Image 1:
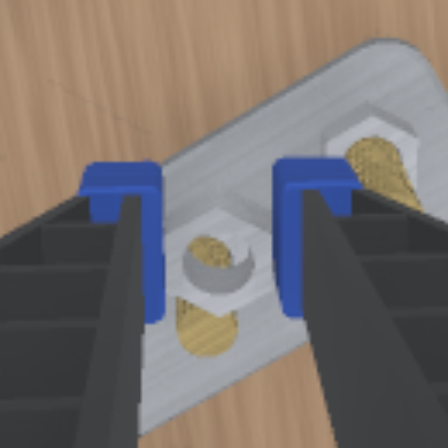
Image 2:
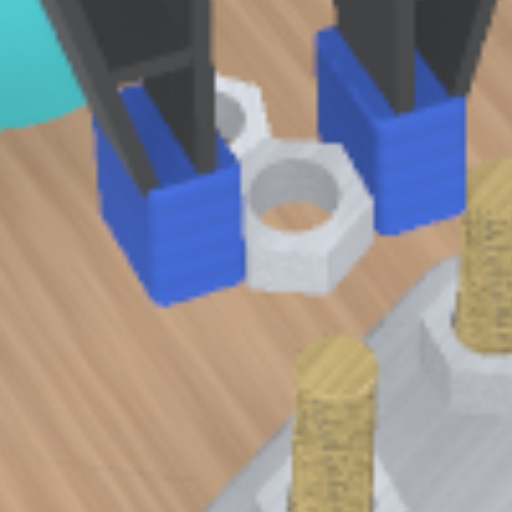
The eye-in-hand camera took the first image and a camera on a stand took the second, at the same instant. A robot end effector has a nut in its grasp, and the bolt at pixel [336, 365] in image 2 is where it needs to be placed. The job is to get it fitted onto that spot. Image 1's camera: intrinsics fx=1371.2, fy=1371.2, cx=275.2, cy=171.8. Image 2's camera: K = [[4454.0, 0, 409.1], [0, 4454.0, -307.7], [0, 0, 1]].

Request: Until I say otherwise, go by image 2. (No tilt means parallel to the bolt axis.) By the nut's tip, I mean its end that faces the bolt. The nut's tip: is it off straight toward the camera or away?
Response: Away, by 5.0°.
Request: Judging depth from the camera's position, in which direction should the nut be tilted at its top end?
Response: Away from the camera's position
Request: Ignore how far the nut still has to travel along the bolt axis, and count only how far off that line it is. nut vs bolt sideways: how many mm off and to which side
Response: 4.2 mm, left
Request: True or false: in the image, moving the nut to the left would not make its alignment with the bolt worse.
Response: False
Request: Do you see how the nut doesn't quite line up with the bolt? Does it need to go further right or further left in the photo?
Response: It needs to go further right.
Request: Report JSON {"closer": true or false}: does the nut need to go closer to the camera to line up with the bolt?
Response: {"closer": true}
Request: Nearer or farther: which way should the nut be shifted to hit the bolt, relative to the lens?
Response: Nearer
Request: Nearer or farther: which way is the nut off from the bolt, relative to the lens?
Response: Farther
